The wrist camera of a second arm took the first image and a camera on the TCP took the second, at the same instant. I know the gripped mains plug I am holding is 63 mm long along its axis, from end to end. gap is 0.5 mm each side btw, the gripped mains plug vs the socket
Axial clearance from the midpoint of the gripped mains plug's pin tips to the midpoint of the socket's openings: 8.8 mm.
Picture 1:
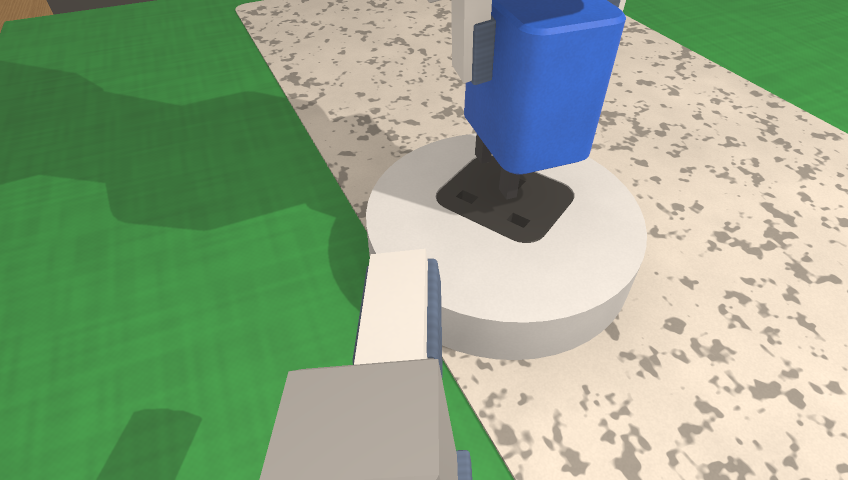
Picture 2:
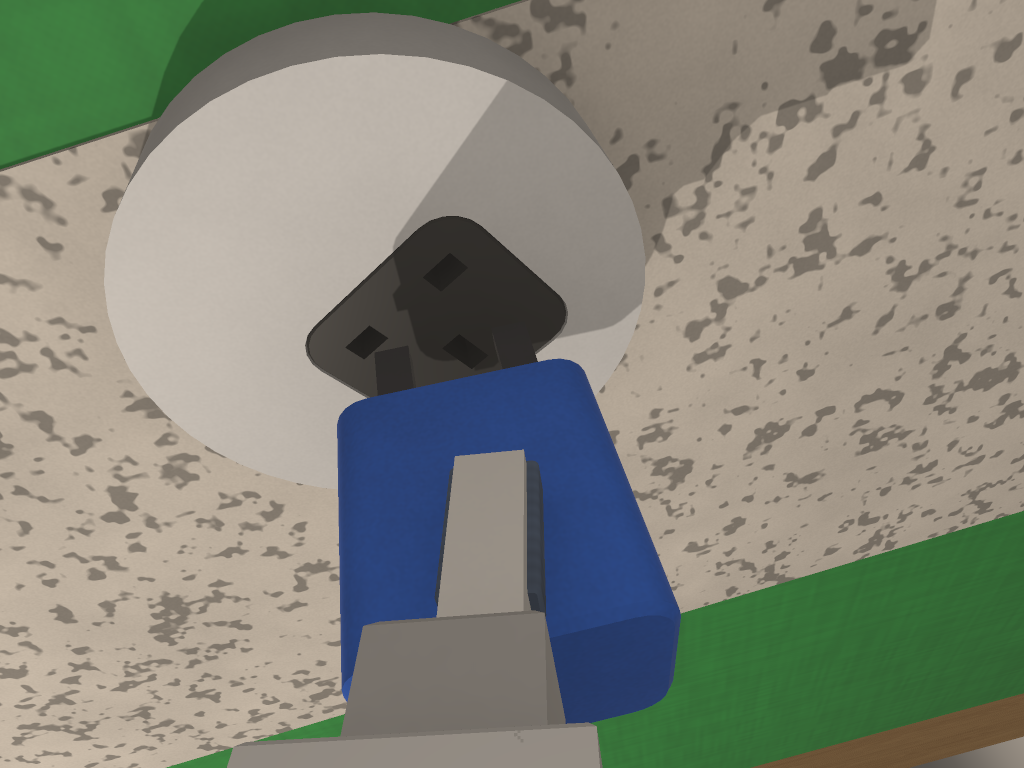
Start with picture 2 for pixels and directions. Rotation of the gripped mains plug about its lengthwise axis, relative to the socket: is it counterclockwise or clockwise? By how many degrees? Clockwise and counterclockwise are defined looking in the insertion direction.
35° clockwise
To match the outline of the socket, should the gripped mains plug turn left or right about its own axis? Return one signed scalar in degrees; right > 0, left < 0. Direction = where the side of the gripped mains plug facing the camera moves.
-35
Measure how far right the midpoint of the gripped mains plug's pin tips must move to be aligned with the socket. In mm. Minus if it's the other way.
-2
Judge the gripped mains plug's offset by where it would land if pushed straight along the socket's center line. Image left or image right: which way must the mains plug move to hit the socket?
Image left
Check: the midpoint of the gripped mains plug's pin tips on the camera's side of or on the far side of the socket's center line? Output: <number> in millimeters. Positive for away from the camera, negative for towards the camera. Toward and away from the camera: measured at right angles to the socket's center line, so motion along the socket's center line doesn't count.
5
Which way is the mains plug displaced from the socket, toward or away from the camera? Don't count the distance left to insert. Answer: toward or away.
away
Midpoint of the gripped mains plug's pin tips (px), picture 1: x=517, y=170
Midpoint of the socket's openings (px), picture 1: x=505, y=194
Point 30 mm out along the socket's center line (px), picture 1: x=514, y=127
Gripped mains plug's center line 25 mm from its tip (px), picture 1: x=527, y=111
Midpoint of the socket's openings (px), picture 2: x=439, y=333
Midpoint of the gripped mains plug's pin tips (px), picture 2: x=459, y=379
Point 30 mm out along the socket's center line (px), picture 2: x=460, y=443
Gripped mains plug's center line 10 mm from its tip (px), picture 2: x=466, y=415
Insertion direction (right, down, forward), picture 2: [-0.19, -0.67, 0.71]
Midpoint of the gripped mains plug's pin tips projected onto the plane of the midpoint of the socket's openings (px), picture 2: x=453, y=350
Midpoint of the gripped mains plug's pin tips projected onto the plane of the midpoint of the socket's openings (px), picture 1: x=515, y=188
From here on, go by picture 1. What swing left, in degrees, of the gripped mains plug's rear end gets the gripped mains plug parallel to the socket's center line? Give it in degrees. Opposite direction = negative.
0
